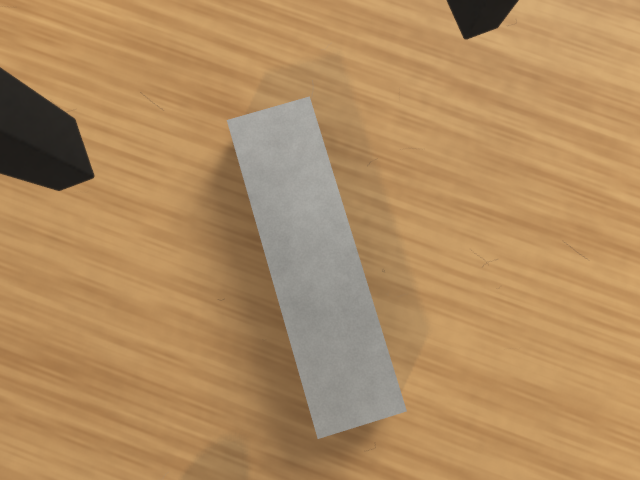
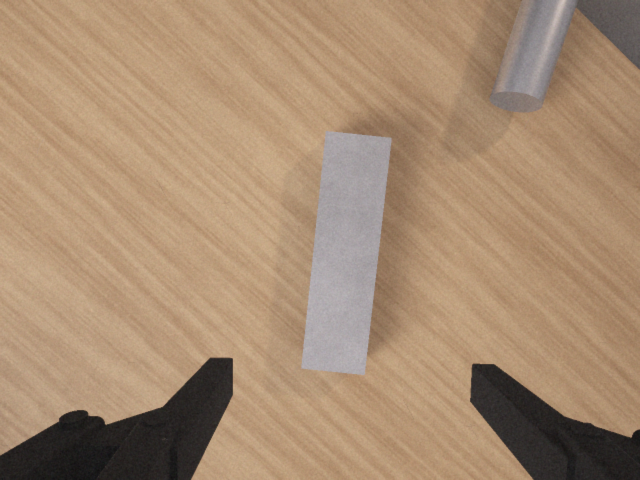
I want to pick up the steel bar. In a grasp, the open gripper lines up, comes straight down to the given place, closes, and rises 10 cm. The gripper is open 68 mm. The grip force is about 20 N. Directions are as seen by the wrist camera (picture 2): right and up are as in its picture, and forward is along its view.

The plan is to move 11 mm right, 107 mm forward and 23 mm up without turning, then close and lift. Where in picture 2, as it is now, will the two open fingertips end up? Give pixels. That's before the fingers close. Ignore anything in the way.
[294, 267] and [414, 270]

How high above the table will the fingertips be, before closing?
7 mm

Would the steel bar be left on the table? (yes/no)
no
